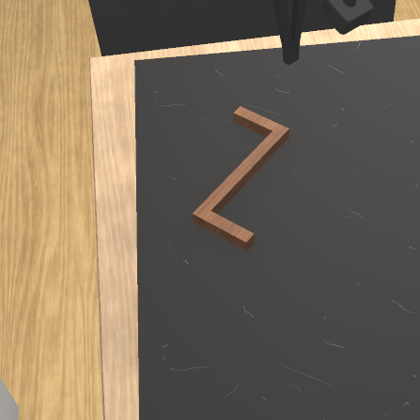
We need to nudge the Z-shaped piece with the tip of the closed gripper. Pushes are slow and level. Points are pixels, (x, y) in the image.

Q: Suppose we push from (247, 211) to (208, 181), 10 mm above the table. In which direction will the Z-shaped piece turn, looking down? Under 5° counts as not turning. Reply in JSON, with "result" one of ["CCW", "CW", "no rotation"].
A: {"result": "CW"}
